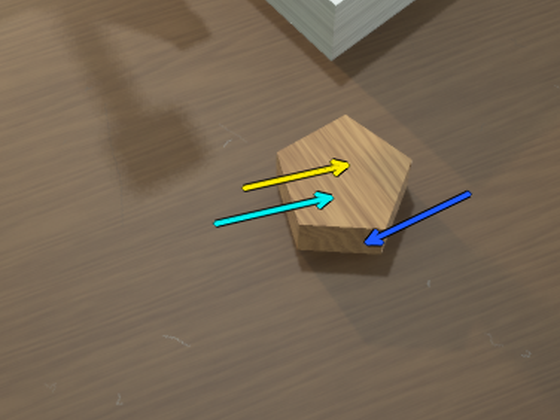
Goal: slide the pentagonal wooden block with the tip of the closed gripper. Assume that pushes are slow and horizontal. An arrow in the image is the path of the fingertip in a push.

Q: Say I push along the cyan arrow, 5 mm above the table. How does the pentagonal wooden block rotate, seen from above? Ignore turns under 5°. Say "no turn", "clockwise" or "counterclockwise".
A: no turn

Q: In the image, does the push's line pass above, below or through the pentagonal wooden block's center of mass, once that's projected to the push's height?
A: Through it

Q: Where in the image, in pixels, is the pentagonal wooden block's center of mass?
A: (342, 188)

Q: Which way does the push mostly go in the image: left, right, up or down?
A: right

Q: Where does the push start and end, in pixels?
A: From (216, 223) to (329, 197)
